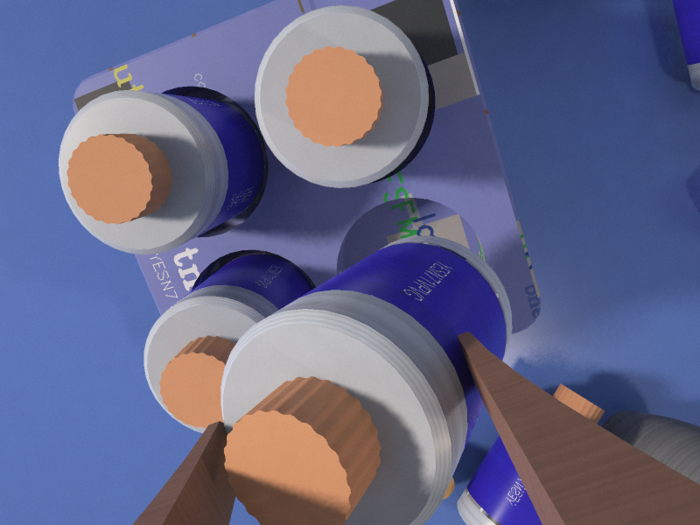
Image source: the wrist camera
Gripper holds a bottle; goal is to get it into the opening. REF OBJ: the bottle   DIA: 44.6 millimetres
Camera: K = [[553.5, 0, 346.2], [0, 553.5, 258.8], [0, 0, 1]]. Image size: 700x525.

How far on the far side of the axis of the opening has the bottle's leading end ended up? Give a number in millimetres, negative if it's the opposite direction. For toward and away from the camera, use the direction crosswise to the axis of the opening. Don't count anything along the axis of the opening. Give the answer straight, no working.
1.0
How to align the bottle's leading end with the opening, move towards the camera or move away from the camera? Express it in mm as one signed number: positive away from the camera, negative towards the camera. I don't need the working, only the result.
-1.0
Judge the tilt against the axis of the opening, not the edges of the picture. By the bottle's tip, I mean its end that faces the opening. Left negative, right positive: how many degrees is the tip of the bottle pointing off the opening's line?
18.6°
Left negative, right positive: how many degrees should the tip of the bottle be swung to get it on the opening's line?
-18.6°
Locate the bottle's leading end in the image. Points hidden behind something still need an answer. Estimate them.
(429, 313)
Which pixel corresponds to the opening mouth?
(410, 271)
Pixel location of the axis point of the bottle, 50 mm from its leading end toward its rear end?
(357, 395)
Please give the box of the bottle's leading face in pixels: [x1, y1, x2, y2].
[362, 242, 504, 381]
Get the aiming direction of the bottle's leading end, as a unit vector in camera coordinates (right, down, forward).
[0.42, -0.23, 0.88]
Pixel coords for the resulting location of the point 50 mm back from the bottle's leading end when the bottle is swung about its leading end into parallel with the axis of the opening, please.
(440, 401)
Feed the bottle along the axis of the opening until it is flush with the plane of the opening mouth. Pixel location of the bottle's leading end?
(425, 273)
